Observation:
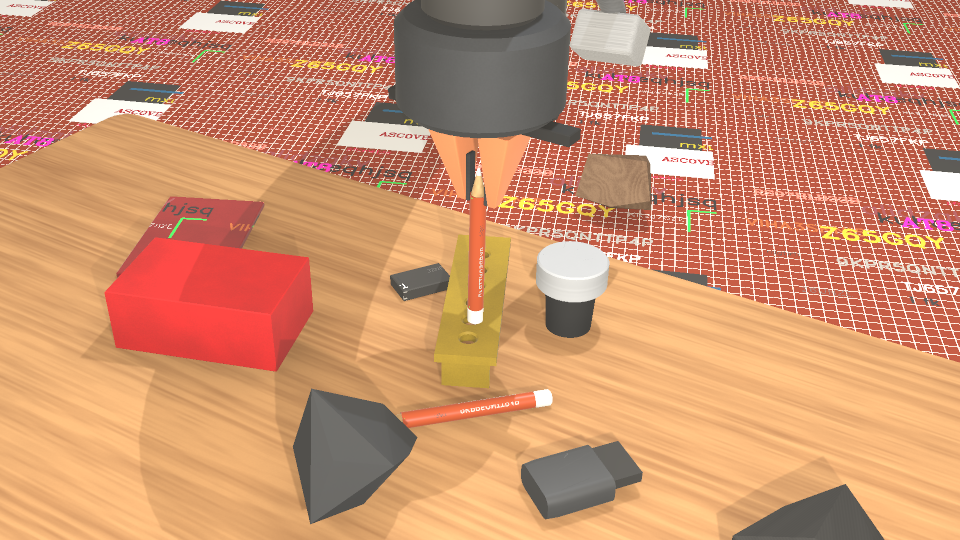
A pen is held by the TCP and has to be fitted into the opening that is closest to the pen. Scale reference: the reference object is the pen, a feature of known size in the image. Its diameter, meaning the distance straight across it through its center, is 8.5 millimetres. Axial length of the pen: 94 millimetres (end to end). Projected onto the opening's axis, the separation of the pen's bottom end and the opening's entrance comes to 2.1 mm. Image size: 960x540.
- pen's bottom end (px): (475, 320)
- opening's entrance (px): (471, 319)
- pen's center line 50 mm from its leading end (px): (477, 242)
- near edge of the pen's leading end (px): (475, 324)
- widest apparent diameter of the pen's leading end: 12 px
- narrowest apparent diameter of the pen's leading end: 7 px
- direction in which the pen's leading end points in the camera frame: [-0.02, 0.83, 0.56]
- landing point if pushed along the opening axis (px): (475, 323)
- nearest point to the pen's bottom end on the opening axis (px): (471, 316)
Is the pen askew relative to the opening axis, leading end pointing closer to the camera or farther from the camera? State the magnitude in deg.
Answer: farther, 1.4°
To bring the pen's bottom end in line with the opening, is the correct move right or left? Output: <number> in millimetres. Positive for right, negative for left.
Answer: -2.2
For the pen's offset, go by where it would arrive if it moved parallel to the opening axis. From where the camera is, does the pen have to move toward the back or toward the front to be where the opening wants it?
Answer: back
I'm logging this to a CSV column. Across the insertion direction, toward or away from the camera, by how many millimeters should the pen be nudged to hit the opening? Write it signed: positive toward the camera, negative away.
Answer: -4.3
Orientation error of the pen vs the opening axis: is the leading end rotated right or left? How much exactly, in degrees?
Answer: left, 0.2°
